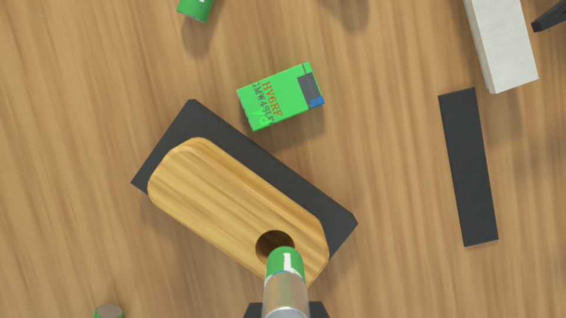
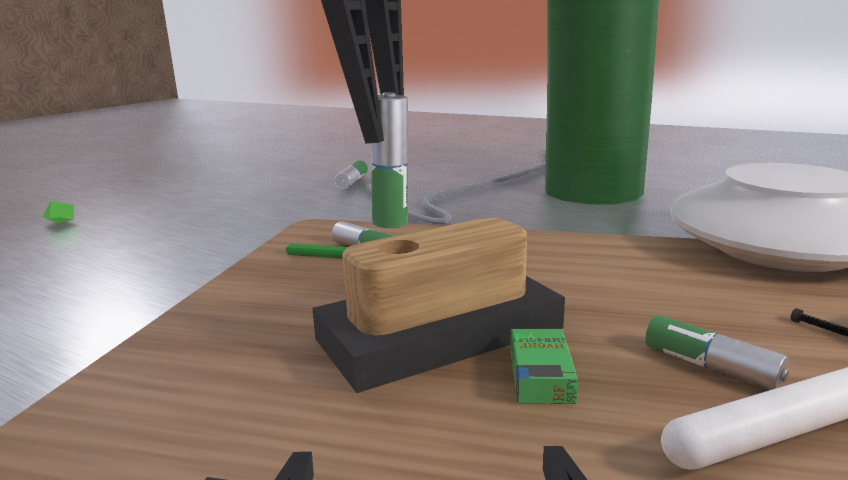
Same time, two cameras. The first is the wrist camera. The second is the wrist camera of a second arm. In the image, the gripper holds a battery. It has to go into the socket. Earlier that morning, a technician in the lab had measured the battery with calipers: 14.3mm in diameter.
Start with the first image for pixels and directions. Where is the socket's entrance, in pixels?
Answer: (275, 248)
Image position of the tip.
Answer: (284, 263)
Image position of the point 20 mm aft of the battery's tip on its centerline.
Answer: (285, 285)
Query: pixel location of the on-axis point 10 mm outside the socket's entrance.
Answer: (274, 258)
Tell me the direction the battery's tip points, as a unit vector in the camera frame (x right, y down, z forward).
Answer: [0.00, -0.13, 0.99]
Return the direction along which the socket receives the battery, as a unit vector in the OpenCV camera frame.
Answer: [-0.01, -0.17, 0.98]
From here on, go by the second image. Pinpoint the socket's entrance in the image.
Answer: (399, 246)
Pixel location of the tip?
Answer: (390, 223)
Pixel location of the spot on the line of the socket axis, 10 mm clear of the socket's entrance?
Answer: (397, 223)
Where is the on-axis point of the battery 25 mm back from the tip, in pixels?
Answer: (389, 162)
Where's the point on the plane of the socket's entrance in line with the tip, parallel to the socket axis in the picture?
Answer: (391, 249)
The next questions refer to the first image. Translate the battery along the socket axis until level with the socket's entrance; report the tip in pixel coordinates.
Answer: (284, 252)
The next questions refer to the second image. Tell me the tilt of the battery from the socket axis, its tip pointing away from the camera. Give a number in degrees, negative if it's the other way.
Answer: 1.0
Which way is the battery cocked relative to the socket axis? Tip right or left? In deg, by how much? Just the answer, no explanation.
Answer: 2.4° left
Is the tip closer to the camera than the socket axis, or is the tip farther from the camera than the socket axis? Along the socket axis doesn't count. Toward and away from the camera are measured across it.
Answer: Closer
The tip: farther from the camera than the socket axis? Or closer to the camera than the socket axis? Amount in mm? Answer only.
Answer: 2.8 mm closer
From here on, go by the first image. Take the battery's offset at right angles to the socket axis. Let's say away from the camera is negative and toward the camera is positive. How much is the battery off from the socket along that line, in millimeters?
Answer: -1.4 mm
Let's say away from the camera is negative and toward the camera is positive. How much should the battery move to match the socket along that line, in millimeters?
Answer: +1.4 mm
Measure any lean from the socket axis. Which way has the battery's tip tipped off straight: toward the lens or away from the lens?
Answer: Away from the lens, by 2.6°.
